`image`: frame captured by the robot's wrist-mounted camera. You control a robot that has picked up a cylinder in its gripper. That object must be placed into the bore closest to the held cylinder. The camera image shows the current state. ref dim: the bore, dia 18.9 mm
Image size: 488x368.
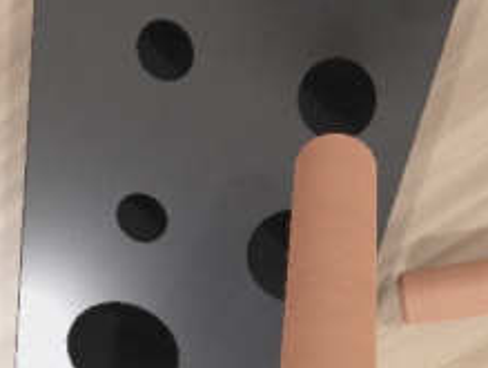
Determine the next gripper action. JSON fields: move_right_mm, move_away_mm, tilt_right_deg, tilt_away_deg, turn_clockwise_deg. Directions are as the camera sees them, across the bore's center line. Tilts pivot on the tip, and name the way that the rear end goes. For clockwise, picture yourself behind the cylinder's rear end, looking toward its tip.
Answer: {"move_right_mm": 0.1, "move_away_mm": -1.1, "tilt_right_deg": 1, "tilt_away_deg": -17, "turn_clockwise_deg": 0}
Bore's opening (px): (337, 100)
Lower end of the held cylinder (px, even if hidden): (336, 163)
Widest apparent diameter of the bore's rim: 84 px
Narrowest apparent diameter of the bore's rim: 79 px
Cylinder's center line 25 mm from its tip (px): (333, 247)
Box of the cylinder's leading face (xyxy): [305, 136, 366, 189]
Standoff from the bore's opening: 39.5 mm
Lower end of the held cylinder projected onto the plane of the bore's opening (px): (336, 105)
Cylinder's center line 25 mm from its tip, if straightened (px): (335, 211)
